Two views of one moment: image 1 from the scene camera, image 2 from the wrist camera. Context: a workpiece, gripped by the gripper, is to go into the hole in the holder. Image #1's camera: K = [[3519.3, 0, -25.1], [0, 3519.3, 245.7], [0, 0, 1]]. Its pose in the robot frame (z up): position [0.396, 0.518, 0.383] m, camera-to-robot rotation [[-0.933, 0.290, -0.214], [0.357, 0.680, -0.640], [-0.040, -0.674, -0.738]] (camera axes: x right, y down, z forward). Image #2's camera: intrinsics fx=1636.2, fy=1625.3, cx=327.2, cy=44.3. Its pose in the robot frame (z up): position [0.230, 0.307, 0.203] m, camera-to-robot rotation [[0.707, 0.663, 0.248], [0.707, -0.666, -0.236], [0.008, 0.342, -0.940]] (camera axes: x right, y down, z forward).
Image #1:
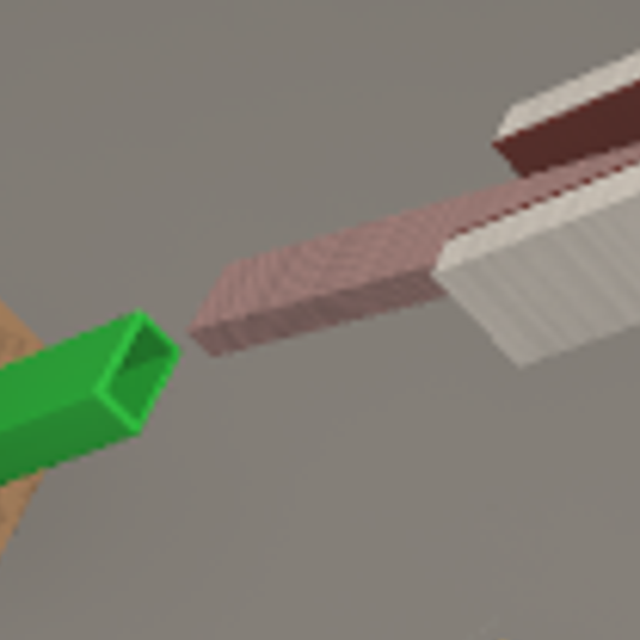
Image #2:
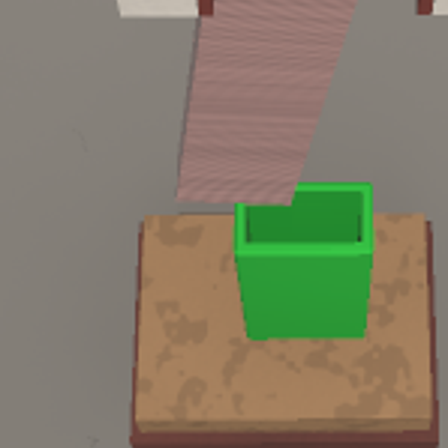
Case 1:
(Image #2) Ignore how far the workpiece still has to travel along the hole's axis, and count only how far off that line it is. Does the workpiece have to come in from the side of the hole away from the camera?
Yes
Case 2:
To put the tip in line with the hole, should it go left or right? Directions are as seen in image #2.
Right
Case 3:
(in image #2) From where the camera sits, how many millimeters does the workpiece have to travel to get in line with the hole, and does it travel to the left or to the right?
7 mm, to the right
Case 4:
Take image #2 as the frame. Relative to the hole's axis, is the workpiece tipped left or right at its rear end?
Right
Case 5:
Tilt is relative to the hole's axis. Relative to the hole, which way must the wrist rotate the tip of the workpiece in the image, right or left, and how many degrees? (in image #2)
Right, 7 degrees
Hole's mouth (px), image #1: (140, 371)
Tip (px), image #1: (219, 310)
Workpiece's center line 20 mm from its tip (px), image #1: (322, 282)
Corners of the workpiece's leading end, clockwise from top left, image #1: (227, 263), (252, 290), (211, 357), (185, 331)
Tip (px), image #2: (233, 181)
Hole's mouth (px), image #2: (303, 216)
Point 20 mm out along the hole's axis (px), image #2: (301, 150)
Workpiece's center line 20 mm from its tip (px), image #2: (251, 105)
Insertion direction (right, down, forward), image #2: [-0.01, 0.42, 0.91]
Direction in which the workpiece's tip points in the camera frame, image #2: [-0.13, 0.43, 0.89]
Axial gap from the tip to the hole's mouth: 11 mm
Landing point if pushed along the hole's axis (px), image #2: (238, 215)
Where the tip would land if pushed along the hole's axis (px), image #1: (162, 333)
